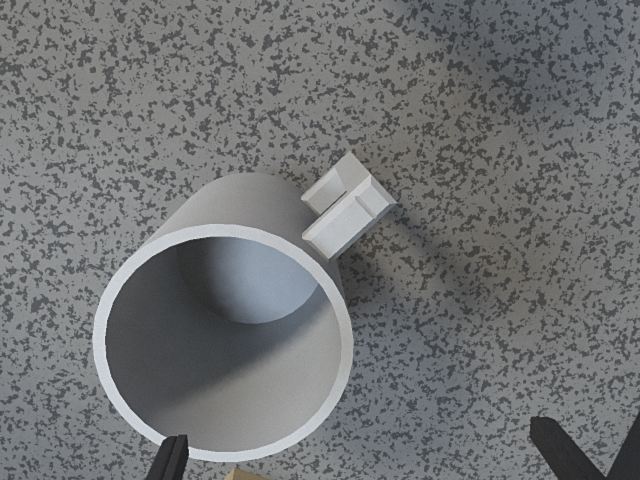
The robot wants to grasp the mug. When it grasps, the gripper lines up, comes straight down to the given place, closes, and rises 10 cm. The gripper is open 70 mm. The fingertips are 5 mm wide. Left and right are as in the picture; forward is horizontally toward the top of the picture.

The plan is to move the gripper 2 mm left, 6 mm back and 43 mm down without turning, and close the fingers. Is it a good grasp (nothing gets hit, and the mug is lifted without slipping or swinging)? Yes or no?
No
